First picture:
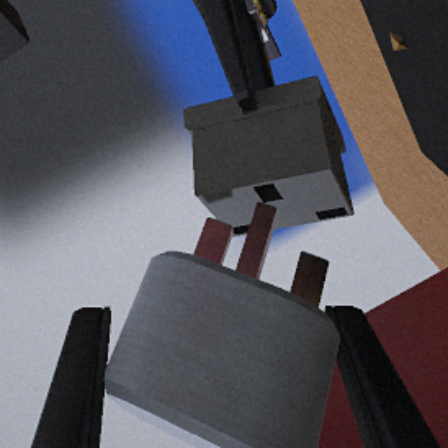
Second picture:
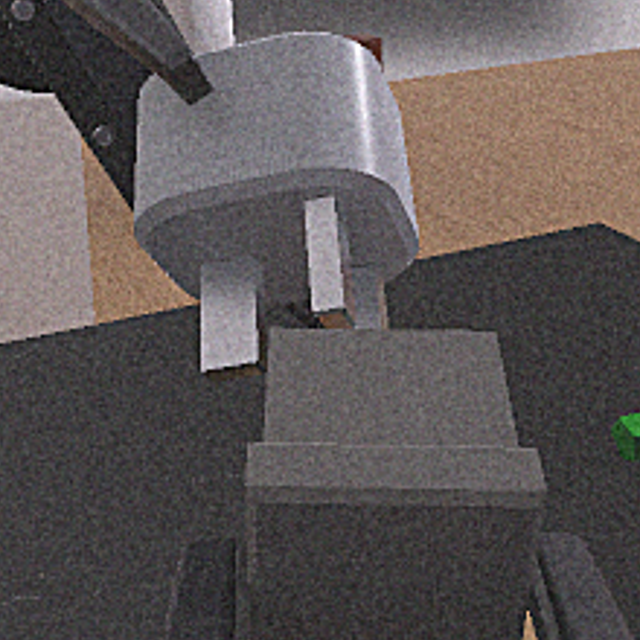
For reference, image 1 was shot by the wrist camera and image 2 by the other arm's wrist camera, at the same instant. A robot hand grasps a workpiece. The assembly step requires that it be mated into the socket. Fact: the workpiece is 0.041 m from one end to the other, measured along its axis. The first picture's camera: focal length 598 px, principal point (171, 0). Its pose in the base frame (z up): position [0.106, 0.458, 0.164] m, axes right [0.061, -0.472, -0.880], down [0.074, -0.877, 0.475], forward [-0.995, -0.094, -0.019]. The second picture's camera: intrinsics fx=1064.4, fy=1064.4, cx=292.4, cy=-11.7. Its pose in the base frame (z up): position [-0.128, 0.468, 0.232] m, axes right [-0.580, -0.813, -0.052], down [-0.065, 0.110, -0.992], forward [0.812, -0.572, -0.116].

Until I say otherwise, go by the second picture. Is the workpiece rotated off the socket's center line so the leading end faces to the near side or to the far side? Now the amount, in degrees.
Far side, 23°
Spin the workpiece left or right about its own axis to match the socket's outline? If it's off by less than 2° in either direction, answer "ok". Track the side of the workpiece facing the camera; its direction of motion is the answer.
Right
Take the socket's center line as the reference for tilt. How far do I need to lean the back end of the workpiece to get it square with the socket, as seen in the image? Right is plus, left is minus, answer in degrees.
4°
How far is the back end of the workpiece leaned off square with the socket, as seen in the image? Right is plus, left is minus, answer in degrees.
-4°
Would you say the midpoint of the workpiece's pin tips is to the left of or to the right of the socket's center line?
Left
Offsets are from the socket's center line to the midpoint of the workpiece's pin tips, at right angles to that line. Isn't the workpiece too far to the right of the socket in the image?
No
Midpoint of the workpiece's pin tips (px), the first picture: (267, 224)
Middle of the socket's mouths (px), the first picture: (277, 206)
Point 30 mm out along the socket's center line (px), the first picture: (296, 347)
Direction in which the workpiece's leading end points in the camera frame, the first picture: [0.38, -0.72, 0.58]
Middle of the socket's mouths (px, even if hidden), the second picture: (377, 422)
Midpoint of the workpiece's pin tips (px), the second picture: (287, 365)
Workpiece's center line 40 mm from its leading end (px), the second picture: (273, 111)
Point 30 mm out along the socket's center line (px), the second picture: (367, 258)
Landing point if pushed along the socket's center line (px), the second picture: (286, 419)
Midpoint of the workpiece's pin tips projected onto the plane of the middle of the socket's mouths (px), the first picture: (262, 186)
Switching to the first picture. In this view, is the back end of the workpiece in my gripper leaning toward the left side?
Yes
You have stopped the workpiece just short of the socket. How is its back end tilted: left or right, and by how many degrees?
Left, 24°
